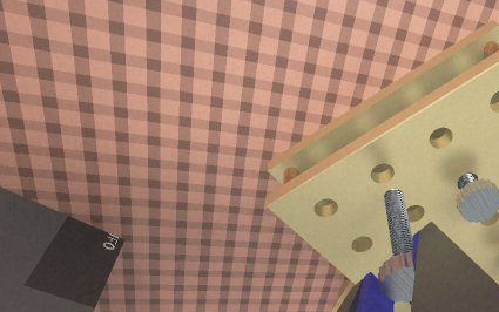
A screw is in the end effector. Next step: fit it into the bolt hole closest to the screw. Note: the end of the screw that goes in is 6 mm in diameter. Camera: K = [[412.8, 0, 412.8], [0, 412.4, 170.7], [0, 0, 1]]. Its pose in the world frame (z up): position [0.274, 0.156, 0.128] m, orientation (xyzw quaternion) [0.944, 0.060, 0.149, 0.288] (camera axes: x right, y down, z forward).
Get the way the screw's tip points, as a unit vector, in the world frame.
[0.08, 0.09, -0.99]
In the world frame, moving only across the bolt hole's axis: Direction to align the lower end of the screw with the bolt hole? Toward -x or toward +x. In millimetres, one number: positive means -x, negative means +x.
+2.0
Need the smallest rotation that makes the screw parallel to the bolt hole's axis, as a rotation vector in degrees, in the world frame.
[-5, 4, 0]
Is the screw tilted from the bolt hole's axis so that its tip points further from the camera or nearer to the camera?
nearer
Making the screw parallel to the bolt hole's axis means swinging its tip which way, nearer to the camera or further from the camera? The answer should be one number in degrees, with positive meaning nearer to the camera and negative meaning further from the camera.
-2.7
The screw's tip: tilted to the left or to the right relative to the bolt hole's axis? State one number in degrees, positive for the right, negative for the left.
+6.0
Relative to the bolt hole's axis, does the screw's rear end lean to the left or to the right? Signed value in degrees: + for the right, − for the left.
-6.0
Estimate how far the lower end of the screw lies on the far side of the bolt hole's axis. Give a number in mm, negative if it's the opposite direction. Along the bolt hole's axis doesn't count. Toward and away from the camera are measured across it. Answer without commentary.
+2.4
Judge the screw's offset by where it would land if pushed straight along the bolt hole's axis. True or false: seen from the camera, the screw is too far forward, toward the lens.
False
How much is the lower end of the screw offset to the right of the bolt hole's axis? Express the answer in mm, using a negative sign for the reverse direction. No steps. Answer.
+1.1
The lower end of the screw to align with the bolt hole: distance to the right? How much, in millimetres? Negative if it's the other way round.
-1.1
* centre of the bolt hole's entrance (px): (382, 173)
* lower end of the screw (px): (393, 195)
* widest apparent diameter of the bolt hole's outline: 24 px
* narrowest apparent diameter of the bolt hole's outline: 19 px
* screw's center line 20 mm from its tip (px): (403, 247)
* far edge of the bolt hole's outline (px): (385, 182)
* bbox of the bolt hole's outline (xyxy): [370, 163, 394, 183]
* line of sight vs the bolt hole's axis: 36.7 deg
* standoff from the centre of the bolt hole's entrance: 8.7 mm
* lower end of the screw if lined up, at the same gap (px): (388, 190)
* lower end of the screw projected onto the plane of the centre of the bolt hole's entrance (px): (387, 178)
